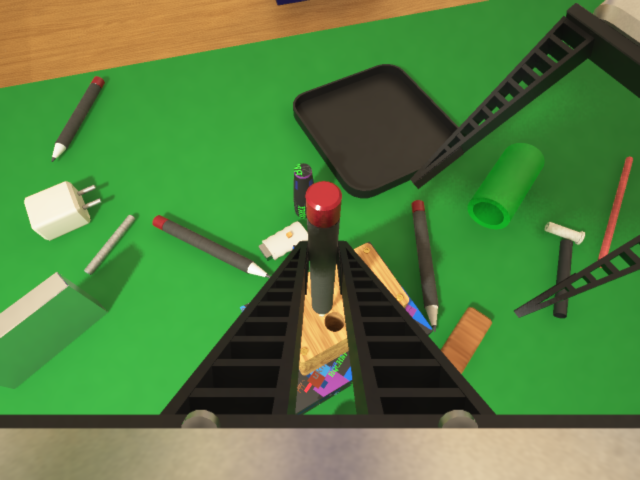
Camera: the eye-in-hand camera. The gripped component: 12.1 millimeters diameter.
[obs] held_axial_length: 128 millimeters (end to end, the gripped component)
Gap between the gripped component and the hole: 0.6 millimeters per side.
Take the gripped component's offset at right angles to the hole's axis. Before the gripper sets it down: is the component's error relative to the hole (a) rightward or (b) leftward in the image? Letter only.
b
